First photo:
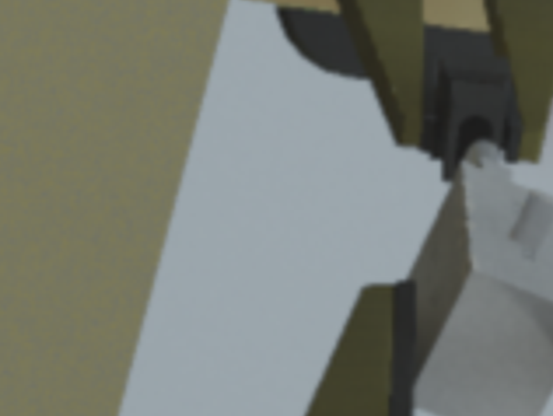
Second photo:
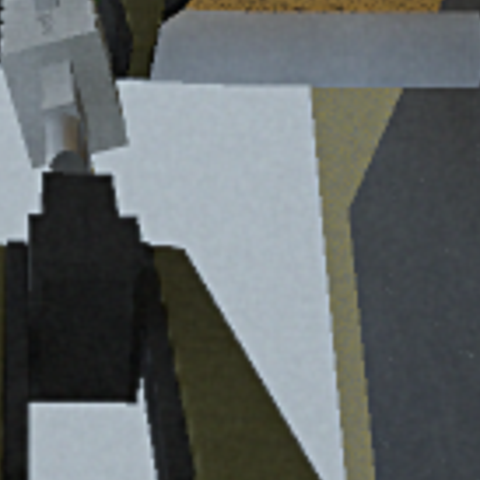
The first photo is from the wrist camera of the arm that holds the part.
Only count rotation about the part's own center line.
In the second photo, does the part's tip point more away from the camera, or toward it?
Toward
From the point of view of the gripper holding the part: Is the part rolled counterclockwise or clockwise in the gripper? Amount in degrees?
24° clockwise
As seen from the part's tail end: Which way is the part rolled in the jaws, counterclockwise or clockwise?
Clockwise
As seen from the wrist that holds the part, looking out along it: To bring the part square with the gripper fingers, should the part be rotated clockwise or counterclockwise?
Counterclockwise
